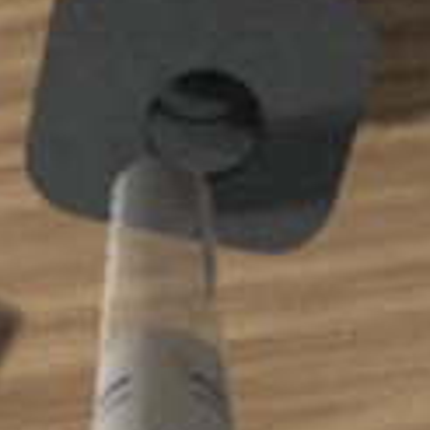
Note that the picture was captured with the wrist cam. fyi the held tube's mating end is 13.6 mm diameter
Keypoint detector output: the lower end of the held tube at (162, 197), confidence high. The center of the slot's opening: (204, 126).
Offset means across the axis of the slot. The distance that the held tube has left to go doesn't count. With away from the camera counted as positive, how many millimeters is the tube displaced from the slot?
8 mm

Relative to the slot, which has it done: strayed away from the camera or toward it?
away
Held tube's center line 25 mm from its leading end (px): (162, 276)
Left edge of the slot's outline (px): (144, 128)
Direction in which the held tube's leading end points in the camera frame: [0.00, -0.53, 0.85]
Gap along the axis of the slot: 6 mm
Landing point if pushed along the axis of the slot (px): (161, 181)
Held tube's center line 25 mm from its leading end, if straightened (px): (162, 276)
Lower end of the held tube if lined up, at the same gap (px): (206, 140)
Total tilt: 0°
